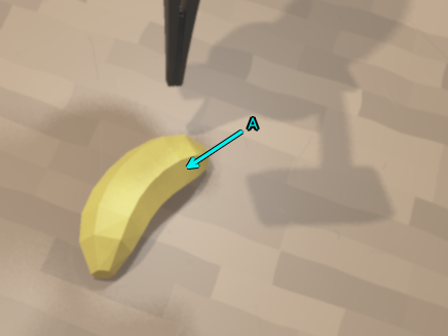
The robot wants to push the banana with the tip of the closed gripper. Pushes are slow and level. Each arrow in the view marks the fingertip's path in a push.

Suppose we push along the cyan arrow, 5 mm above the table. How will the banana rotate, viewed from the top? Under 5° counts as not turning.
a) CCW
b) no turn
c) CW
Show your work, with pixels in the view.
The push goes from (241, 131) to (188, 166).
In the view, it goes mostly left.
The center of mass is at (138, 192). Projected to the push's height, it's at (137, 199).
The push's line passes through the center of mass.
Pushing left, through the center of mass, slides it with almost no turn.
Answer: b
